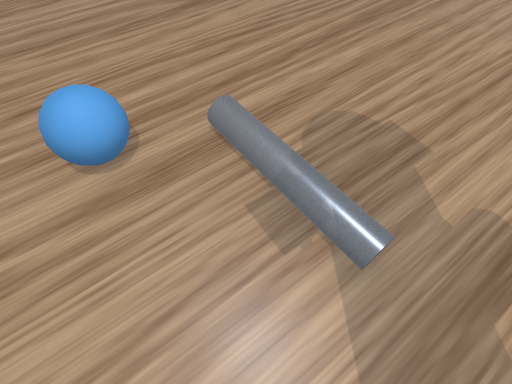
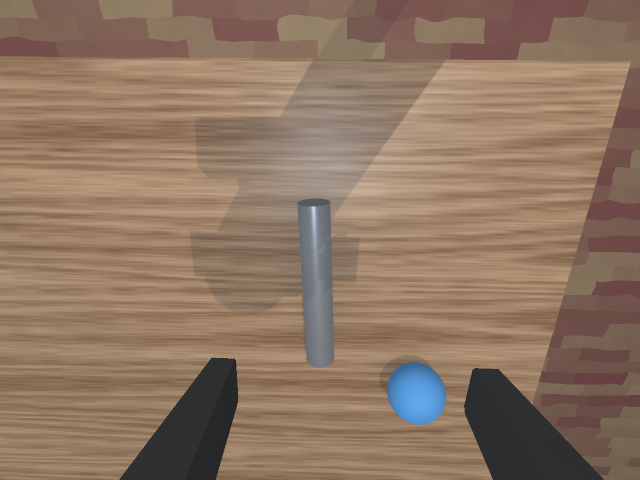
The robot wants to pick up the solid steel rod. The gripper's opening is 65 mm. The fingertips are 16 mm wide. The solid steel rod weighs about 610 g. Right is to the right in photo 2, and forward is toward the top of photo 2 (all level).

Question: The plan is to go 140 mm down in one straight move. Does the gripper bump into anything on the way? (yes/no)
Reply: no
